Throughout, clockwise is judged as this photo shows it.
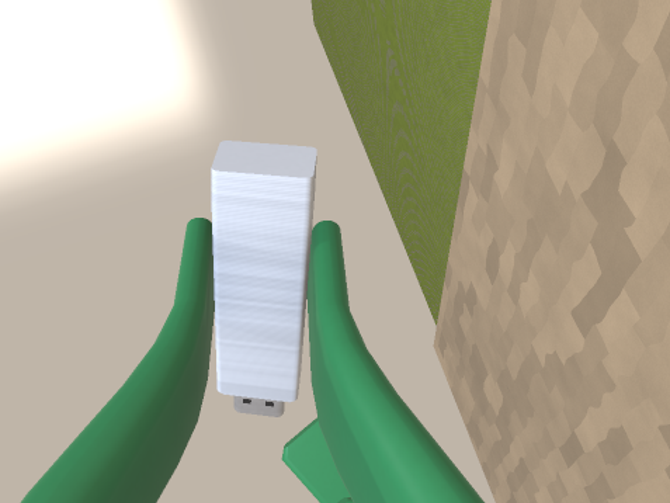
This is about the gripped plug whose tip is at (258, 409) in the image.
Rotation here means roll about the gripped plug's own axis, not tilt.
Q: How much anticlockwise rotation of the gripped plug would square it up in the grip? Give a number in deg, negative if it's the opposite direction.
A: +6
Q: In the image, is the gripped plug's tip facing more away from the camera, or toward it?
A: away
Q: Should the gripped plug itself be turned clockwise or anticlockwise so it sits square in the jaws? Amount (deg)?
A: 6° anticlockwise
